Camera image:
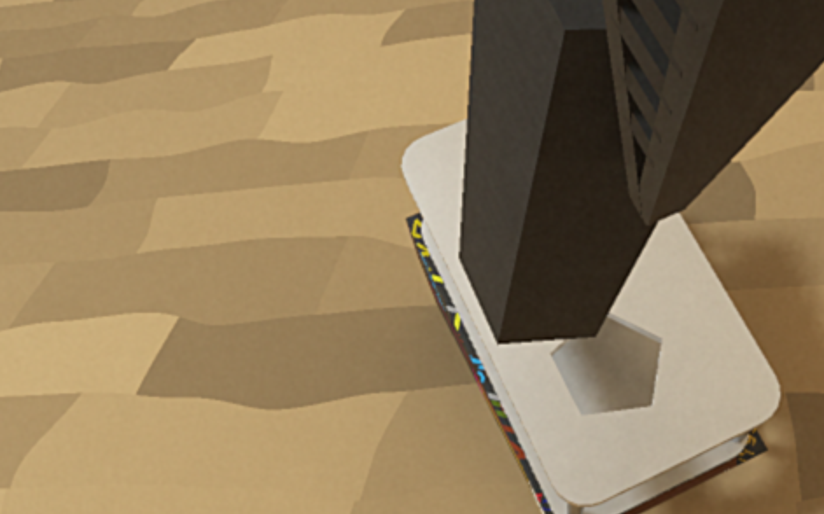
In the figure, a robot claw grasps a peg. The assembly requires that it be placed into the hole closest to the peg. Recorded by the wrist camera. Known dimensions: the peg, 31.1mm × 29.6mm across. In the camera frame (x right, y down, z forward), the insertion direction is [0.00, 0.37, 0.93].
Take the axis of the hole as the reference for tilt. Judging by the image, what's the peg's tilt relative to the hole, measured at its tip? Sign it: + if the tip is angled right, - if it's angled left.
-6.9°
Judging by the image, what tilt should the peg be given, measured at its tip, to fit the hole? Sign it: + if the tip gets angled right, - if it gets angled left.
6.9°
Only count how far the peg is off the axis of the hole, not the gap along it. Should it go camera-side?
No.
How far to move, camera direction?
9.7 mm away from the camera.
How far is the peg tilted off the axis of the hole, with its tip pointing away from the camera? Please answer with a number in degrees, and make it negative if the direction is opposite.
+1.5
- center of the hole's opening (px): (609, 363)
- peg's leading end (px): (539, 276)
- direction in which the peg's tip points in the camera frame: [-0.11, 0.34, 0.94]
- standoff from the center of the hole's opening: 8.45 cm
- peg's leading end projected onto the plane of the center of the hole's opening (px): (544, 392)
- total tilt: 7.0°
